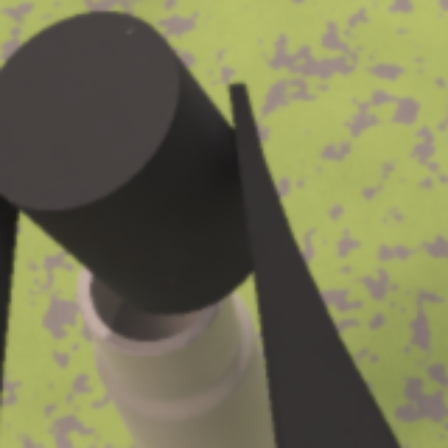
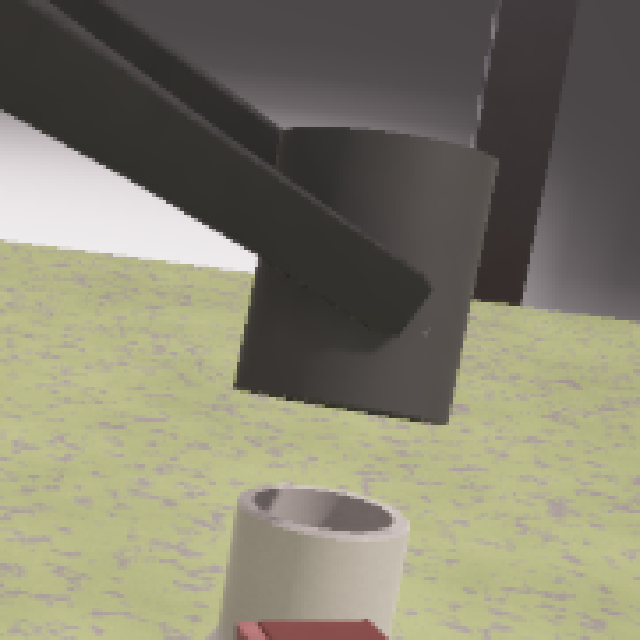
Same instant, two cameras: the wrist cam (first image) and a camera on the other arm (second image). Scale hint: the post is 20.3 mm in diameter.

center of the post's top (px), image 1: (150, 283)
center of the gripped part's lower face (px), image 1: (183, 224)
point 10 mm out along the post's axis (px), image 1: (137, 250)
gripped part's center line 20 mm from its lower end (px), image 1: (115, 151)
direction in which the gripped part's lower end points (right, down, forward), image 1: [0.42, 0.46, 0.78]
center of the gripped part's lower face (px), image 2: (338, 407)
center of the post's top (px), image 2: (323, 509)
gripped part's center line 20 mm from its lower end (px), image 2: (371, 236)
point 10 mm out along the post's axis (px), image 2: (336, 429)
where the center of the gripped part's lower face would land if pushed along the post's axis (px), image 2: (319, 524)
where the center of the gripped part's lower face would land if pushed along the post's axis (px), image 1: (199, 274)

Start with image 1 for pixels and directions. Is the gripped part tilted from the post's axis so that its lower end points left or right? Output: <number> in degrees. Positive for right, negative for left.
14

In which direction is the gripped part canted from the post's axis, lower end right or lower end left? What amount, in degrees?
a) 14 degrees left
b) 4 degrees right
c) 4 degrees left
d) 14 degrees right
d
